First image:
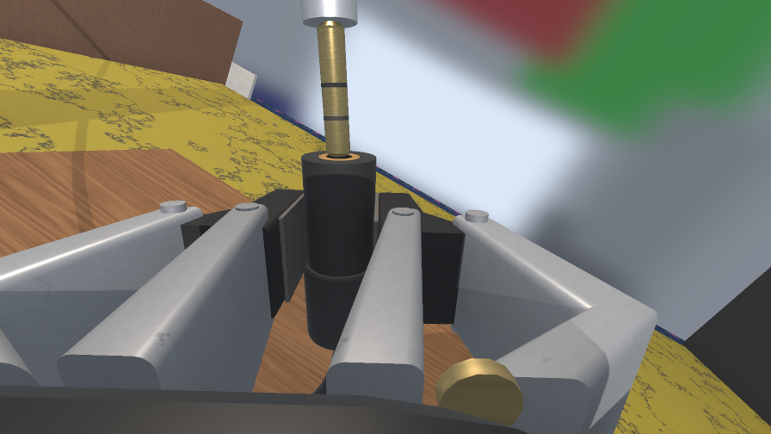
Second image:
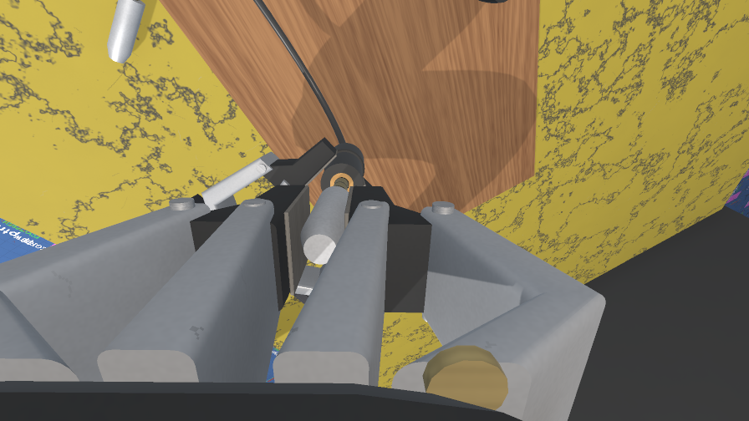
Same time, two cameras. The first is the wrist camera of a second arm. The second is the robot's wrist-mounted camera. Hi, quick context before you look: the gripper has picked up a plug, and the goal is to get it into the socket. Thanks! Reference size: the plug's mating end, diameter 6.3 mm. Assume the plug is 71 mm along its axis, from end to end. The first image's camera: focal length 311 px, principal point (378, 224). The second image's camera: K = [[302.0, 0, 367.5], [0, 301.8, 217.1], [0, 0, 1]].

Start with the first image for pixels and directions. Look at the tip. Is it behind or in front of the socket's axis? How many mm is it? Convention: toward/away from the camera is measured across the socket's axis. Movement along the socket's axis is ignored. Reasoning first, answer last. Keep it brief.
The first image: tip at (338, 155), socket at (339, 156)
The second image: tip at (341, 184), socket at (341, 184)
Let g be the gap along the axis, d the offset away from the first image's camera, and s the offset to the right in the first image
s ≈ -0.2 mm
In the first image it looks 0.3 mm out along the axis: 0.98 g + 0.18 d = 0.3
In the second image it looks -0.1 mm out along the axis: 0.27 g - 0.85 d + 0.44 s = -0.1
Solving: g = 0.3 mm, d = 0.1 mm
Final answer: behind, 0.1 mm

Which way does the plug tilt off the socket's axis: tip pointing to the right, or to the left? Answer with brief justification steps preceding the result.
Tip at (338, 155)
30 mm back along its center line: (330, 23)
If it were straight, that would be at (336, 23)
The difference has a component of 5.7 px to the left
At about 4.42 px/mm, that's 5.7 / 4.42 = 1.3 mm
Its rear end leans asin(1.3 / 30) = 2° that way, so its tip points to the right
Final answer: right

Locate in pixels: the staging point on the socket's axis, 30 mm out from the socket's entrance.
(336, 24)

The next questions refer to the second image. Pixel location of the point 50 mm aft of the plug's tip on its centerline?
(329, 220)

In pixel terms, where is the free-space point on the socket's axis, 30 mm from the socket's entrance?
(337, 205)

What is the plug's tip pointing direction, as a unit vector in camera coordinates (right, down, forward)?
[-0.01, -0.33, 0.94]

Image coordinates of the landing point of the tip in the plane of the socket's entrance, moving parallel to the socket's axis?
(341, 183)

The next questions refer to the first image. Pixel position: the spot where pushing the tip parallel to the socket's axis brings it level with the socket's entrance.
(338, 156)

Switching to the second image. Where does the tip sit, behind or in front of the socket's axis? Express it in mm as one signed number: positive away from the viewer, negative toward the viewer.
-0.2
